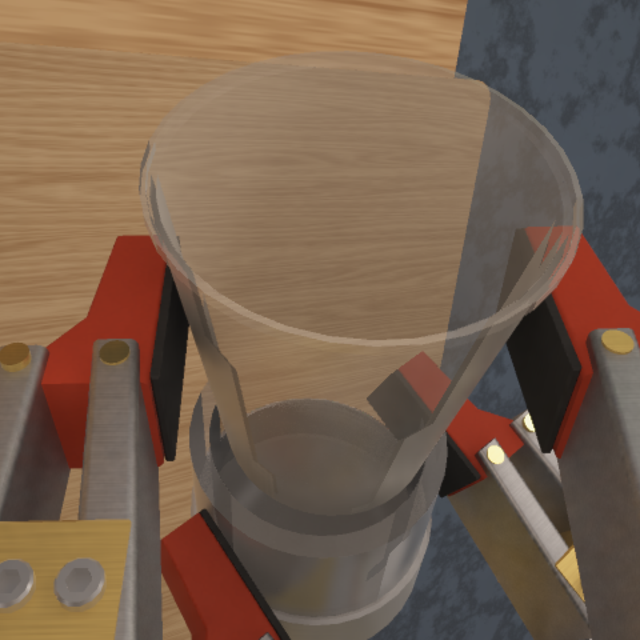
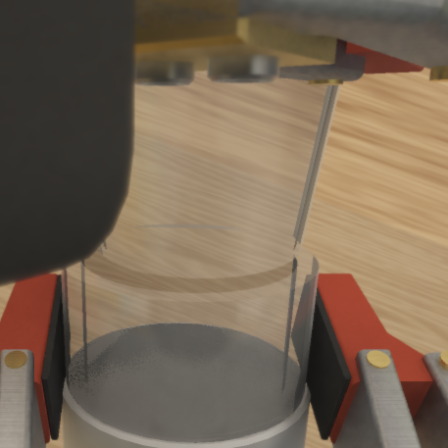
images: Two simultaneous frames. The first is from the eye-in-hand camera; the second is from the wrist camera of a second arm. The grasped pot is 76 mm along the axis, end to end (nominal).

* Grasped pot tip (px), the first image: (327, 418)
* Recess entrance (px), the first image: (317, 430)
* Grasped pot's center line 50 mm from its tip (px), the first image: (345, 276)
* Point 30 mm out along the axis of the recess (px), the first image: (326, 350)
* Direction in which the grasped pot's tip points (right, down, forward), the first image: [-0.02, 0.70, 0.71]
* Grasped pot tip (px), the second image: (197, 242)
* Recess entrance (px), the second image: (187, 254)
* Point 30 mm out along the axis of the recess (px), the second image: (191, 125)
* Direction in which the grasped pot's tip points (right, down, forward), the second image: [0.03, 0.93, 0.37]
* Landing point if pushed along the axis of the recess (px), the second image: (197, 255)
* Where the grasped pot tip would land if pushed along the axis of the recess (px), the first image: (326, 426)

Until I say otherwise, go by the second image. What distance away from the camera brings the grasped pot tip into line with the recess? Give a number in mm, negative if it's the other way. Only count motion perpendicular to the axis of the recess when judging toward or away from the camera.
0.1

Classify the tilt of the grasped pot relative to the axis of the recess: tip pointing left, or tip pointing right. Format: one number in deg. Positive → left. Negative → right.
-1.2

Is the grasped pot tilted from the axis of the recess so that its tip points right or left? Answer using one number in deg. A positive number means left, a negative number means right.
-1.2

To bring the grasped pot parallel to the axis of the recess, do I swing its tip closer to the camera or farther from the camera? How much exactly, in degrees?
Closer, 2.0°

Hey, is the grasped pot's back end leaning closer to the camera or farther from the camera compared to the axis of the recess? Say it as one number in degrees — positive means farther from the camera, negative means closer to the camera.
-2.0

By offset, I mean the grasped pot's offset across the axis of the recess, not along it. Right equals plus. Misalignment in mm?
2.4 mm
